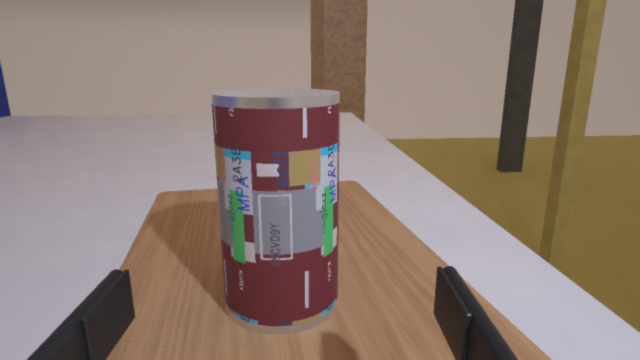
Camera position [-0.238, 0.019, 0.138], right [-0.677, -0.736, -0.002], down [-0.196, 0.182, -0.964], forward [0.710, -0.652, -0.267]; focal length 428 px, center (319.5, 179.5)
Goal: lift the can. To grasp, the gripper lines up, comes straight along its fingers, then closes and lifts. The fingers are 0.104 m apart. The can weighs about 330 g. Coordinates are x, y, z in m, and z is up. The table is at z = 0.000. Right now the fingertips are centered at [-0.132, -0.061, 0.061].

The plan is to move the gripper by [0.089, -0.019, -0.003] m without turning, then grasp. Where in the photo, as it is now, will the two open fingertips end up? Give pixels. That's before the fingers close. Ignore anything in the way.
[108, 219] and [308, 217]

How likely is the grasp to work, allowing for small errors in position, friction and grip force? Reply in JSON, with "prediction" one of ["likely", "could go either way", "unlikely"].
{"prediction": "unlikely"}
